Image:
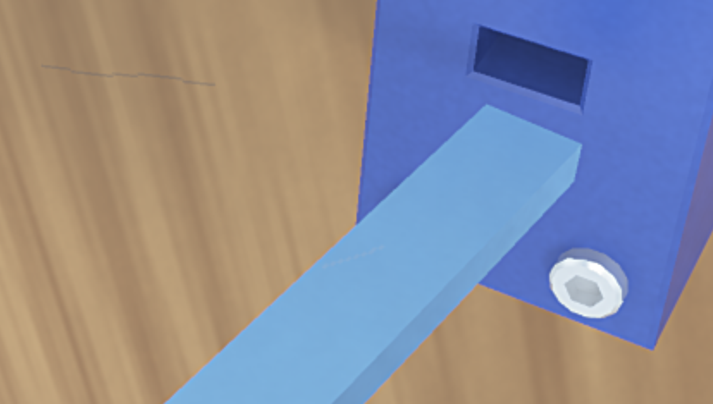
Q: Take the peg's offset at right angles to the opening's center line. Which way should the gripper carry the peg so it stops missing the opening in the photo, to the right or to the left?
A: It should carry it to the left.
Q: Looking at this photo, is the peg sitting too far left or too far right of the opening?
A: It's sitting too far right.
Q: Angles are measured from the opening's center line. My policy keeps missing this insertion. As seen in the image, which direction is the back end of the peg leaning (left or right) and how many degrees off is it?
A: Left, 8 degrees
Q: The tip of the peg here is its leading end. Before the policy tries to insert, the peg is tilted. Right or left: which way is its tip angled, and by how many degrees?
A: Right, 8 degrees
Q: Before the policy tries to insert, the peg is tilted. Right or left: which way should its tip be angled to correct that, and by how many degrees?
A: Left, 8 degrees
